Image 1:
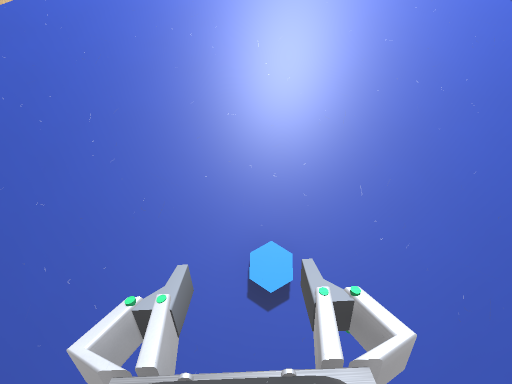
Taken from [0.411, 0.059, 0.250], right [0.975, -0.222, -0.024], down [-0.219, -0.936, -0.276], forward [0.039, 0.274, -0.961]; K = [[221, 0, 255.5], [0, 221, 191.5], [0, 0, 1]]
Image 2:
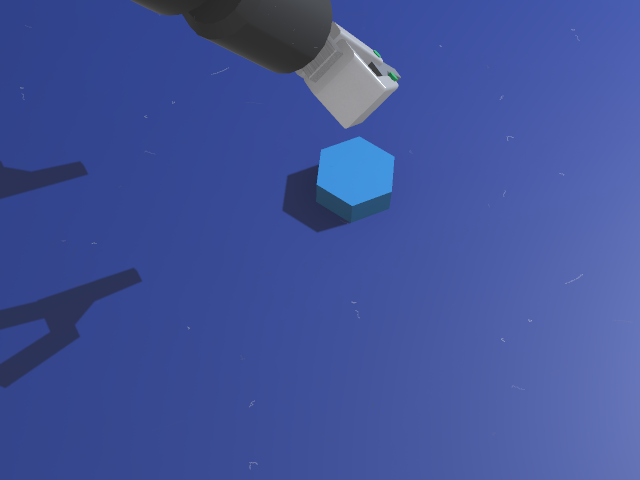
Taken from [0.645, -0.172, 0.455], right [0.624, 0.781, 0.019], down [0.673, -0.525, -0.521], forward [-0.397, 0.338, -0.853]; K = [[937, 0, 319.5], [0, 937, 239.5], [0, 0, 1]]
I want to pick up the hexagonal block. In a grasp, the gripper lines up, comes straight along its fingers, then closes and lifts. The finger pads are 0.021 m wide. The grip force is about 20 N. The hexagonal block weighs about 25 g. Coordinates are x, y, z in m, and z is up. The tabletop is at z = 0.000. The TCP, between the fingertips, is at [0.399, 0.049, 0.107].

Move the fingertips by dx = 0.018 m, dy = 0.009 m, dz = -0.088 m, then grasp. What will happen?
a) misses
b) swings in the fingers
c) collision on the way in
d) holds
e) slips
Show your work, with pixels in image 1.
Open fingertips: [233, 255] and [300, 252]
Their height above the table: 0.019 m
Way in: clear.
The fingers overlap it by 0.007 m from their tips.
Width at the pads: 0.043 m
Once gripped, the pads press on it head-on.
Weight: about 25 g
Center of mass: [270, 265]
The pads can hold that.
Answer: d
